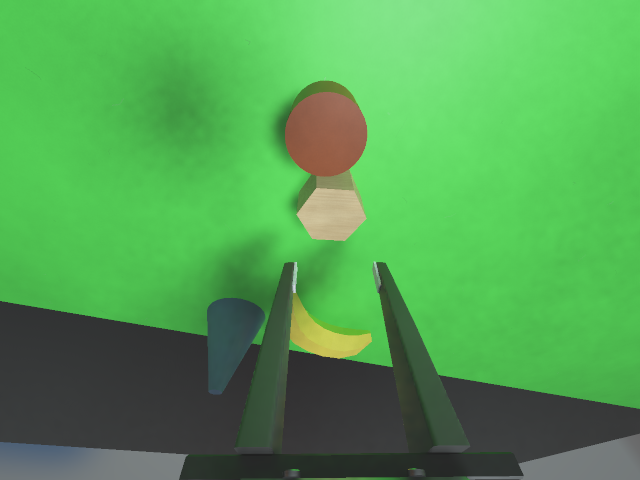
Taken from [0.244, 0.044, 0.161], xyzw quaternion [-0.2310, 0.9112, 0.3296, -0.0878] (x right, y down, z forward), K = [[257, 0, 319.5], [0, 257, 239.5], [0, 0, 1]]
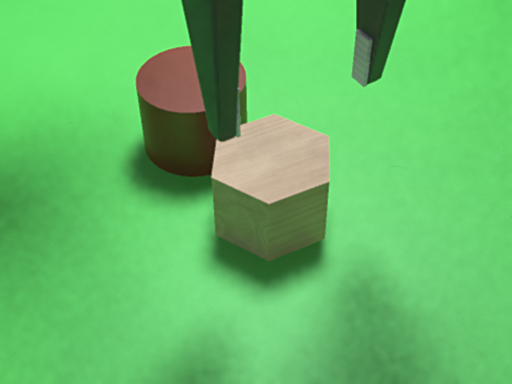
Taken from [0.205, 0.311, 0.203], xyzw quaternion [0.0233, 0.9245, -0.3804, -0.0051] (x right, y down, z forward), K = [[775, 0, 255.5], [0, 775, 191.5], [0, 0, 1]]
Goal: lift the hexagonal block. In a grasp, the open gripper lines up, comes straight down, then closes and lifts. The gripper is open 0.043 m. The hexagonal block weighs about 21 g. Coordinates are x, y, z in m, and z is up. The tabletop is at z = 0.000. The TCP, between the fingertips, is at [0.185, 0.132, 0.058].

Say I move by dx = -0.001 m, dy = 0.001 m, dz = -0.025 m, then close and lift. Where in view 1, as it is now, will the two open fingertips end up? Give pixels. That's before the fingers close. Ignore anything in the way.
[300, 239] and [367, 239]

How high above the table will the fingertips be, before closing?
0.033 m

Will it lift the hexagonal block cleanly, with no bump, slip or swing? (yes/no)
no

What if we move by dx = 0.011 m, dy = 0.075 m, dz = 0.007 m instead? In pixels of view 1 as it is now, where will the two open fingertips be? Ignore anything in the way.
[235, 334] and [297, 334]

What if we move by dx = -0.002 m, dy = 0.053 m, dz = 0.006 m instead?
[264, 321] and [329, 321]

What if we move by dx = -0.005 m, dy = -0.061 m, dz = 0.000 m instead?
[366, 182] and [463, 182]

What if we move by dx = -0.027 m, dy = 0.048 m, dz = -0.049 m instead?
[305, 269] and [355, 269]
